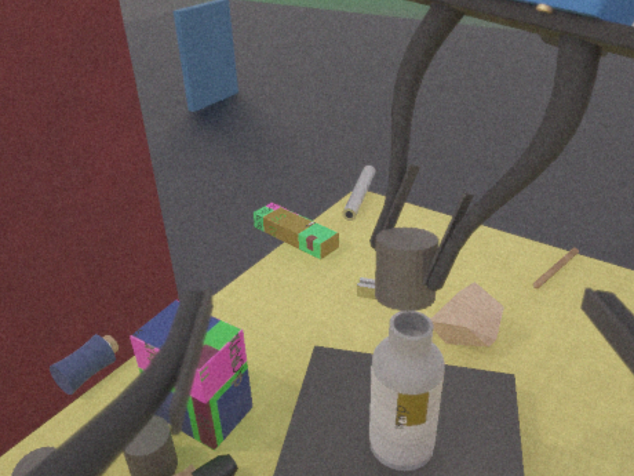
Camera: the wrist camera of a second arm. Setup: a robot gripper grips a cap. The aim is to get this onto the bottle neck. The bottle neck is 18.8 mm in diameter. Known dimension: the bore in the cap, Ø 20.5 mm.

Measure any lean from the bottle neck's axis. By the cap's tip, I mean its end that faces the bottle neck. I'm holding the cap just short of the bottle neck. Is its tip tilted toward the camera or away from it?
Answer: Toward the camera.
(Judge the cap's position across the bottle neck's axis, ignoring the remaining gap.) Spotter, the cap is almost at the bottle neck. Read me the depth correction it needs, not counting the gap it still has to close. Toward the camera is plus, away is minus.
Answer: -3.7 mm
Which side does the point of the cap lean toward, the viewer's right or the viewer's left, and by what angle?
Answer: The viewer's right, 2°
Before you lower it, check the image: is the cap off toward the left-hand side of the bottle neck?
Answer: Yes
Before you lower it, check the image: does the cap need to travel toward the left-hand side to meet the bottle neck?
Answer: No
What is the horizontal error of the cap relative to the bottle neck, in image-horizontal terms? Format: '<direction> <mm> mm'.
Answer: left 3.5 mm
